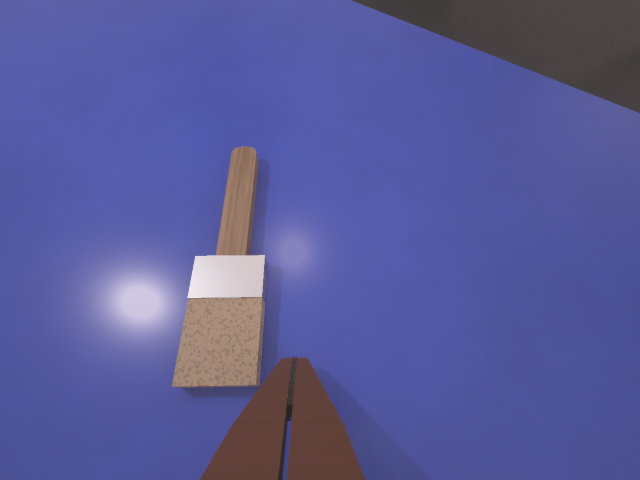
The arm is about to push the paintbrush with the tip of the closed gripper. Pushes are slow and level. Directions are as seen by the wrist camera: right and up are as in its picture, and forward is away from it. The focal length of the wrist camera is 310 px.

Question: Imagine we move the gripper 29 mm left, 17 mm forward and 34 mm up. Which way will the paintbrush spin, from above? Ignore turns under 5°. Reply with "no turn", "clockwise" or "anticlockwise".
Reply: clockwise
